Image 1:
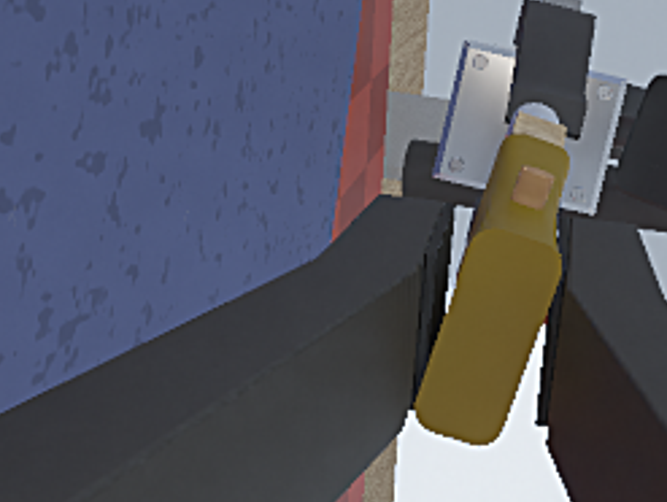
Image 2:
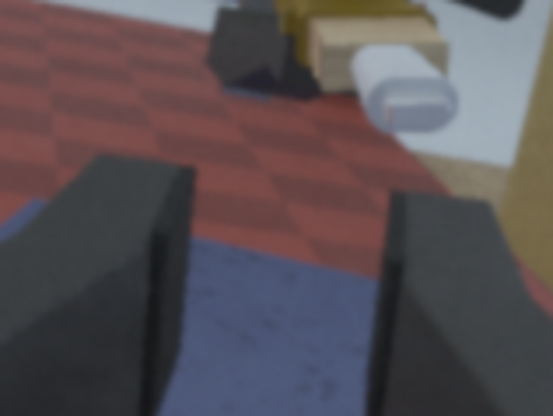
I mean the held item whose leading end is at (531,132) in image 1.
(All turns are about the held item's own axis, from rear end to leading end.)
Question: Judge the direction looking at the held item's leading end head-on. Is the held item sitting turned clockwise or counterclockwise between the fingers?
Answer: counterclockwise
